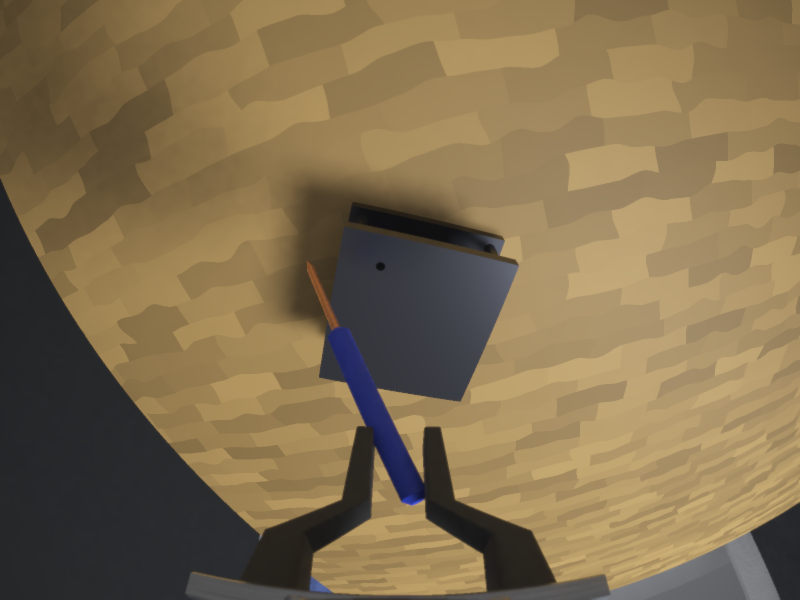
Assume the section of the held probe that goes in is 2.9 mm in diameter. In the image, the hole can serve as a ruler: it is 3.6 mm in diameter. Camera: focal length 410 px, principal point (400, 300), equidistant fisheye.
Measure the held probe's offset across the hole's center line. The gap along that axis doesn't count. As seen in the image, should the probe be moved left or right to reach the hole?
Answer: Right

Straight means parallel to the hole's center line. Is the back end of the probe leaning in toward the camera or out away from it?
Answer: away

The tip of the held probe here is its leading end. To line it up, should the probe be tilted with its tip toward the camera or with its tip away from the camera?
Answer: Tilt it 11° with its tip away from the camera.

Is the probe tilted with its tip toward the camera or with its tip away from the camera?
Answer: It's tilted 11° with its tip toward the camera.

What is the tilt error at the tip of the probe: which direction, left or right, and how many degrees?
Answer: Left, 29°

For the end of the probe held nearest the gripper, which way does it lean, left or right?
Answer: right
